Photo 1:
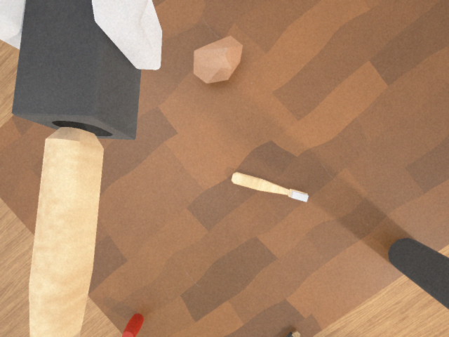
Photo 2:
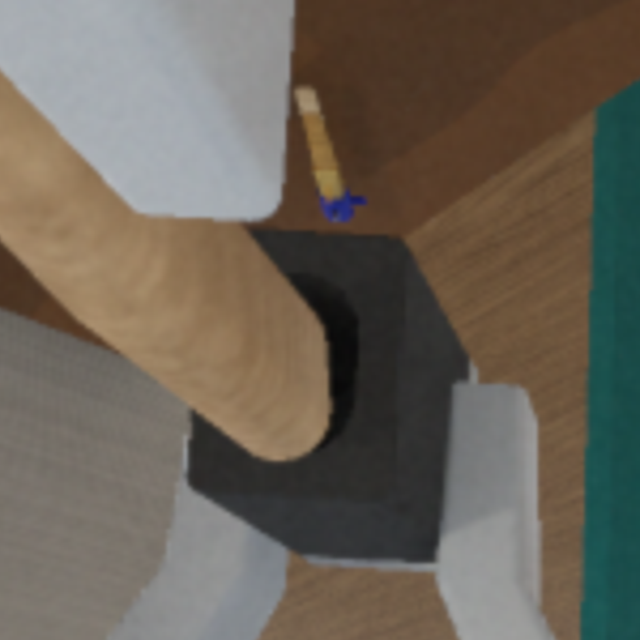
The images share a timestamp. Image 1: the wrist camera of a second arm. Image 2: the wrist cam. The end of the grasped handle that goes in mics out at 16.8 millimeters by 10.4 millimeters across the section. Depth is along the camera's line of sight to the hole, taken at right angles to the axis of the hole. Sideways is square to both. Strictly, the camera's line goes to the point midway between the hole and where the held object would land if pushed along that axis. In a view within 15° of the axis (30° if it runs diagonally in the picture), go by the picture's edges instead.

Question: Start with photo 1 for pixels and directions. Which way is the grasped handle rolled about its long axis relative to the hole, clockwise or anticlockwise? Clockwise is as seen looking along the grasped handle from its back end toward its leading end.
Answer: anticlockwise
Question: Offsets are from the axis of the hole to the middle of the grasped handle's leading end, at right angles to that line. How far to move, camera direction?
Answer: 2.8 mm away from the camera.
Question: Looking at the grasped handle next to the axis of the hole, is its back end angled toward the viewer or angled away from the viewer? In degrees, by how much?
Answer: 0.0 deg
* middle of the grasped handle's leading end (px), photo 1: (78,131)
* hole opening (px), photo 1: (85,129)
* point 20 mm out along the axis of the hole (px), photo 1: (78,193)
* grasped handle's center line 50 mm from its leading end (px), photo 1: (60,306)
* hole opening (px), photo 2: (296,363)
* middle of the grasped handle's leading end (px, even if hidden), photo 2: (289,390)
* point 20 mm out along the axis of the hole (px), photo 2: (229,292)
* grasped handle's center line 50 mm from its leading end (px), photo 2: (61,167)
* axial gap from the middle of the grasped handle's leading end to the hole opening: 1.4 mm
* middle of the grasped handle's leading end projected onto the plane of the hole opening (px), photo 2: (293,394)
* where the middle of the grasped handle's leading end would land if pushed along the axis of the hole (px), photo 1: (78,126)
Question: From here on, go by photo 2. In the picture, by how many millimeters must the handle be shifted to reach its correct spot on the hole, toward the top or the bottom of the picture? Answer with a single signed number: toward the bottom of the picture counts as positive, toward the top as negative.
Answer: -3.3 mm
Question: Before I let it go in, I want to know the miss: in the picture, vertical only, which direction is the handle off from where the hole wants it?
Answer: Down
